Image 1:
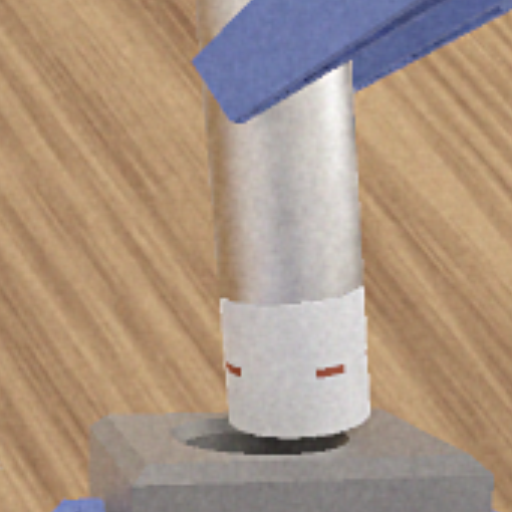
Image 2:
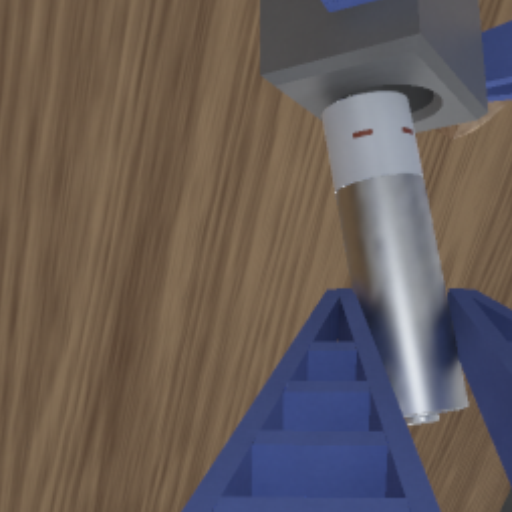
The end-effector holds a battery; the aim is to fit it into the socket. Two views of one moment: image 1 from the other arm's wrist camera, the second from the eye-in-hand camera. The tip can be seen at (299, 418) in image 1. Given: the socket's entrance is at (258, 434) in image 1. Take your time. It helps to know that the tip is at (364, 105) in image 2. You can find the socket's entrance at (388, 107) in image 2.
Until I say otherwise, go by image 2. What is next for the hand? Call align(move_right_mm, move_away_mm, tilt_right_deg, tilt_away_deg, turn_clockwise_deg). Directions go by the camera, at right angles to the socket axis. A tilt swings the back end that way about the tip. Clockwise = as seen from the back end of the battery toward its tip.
align(3.9, 3.8, -7, -5, 0)
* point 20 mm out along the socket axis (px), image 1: (262, 238)
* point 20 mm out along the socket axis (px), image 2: (394, 220)
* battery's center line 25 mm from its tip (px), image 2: (391, 253)
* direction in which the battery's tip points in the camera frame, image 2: [-0.14, -0.96, 0.23]
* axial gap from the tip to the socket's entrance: 1 mm
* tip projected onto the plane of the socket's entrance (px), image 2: (363, 99)
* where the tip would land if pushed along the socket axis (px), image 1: (298, 429)
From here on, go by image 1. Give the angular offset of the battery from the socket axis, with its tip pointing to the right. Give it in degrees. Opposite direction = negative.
5.1
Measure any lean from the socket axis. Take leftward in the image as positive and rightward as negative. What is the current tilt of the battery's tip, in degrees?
-5.1°
